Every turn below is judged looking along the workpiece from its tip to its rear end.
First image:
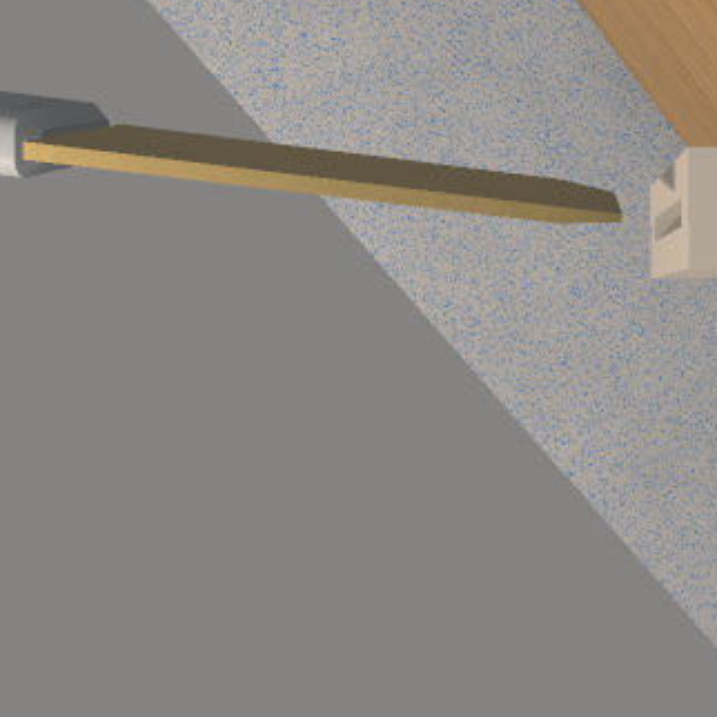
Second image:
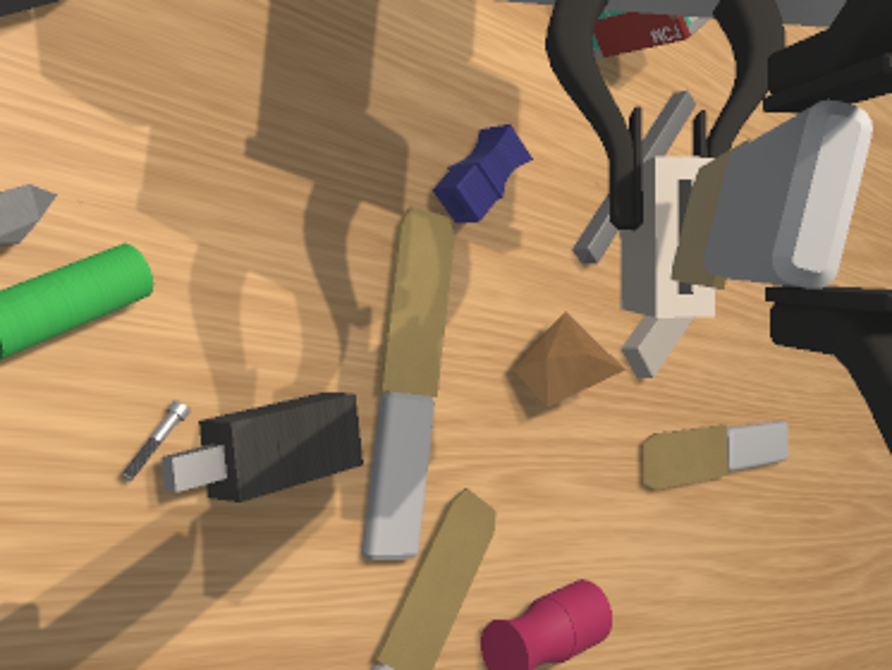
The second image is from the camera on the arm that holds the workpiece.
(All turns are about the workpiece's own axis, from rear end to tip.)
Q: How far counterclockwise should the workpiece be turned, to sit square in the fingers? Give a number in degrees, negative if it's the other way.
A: -15
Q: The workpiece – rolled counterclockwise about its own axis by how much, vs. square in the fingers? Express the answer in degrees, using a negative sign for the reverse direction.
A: 15
